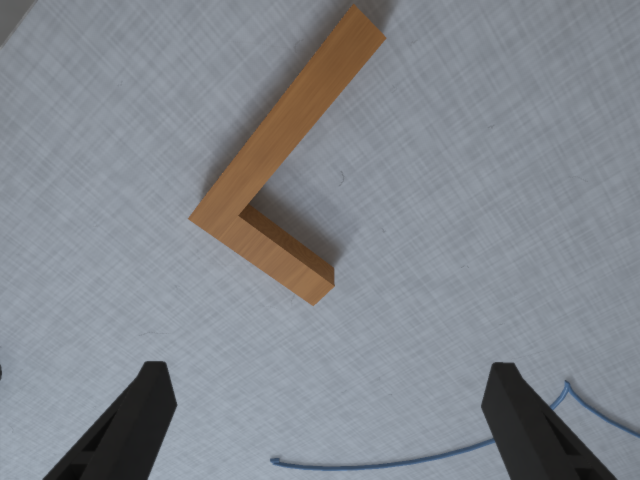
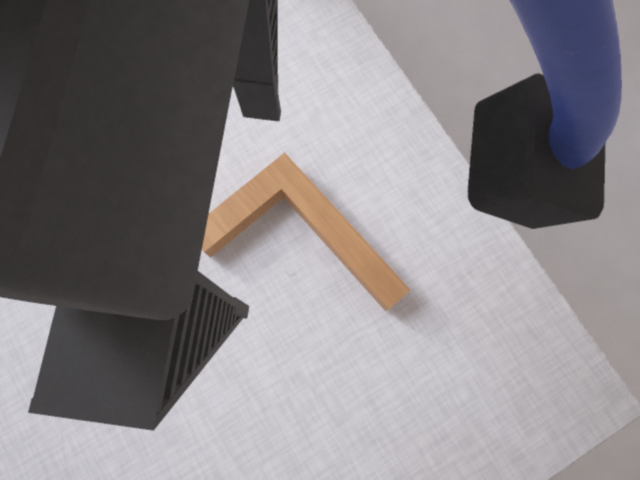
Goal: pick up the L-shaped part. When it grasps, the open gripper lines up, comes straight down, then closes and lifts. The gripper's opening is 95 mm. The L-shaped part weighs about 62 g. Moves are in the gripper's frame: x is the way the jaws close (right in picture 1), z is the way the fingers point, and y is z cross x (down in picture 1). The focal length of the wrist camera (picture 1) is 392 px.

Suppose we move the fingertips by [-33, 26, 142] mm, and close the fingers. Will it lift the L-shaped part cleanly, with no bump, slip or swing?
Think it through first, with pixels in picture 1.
Open fingertips: [205, 240] and [350, 239]
Their height above the table: 4 mm
Way in: clear.
The fingers overlap it by 19 mm from their tips.
Width at the pads: 51 mm
Once gripped, the pads press on it head-on.
Weight: about 62 g
Center of mass: [279, 179], 45 mm horizontally from the middle of where it's gripped
The pads can hold that.
Answer: Yes.

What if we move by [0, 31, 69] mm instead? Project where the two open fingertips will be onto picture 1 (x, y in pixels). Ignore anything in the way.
[232, 318] and [423, 318]

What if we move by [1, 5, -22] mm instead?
[149, 465] and [515, 468]

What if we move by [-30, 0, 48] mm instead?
[140, 291] and [369, 291]

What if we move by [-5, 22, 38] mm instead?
[203, 348] and [431, 349]
